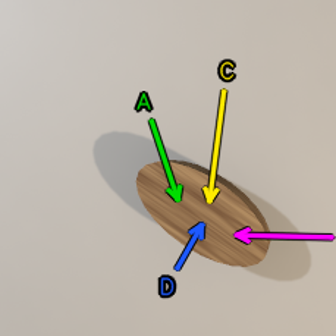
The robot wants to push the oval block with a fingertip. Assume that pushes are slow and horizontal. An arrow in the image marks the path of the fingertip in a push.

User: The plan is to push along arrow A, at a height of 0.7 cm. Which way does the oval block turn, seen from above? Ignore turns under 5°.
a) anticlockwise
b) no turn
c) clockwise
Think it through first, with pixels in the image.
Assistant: The push goes from (151, 120) to (177, 199).
In the image, it goes mostly down.
The center of mass is at (207, 212).
The push's line passes left of the center of mass.
Pushing down, left of the center of mass, turns it counterclockwise.
Answer: a
